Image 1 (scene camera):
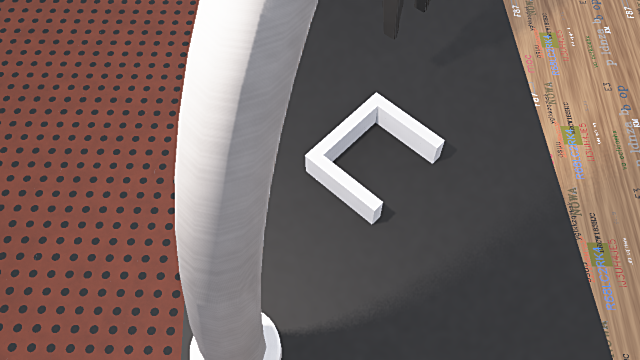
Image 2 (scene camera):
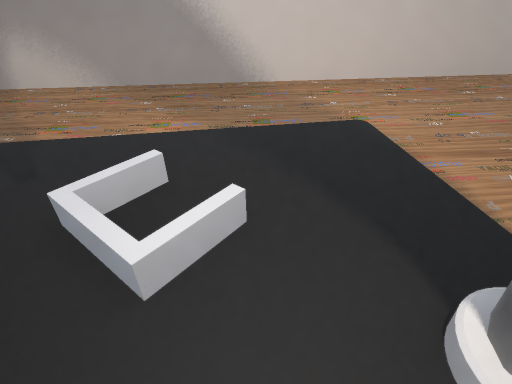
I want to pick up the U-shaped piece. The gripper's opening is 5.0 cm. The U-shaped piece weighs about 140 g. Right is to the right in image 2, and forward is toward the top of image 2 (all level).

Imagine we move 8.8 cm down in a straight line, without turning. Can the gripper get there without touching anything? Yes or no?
Yes
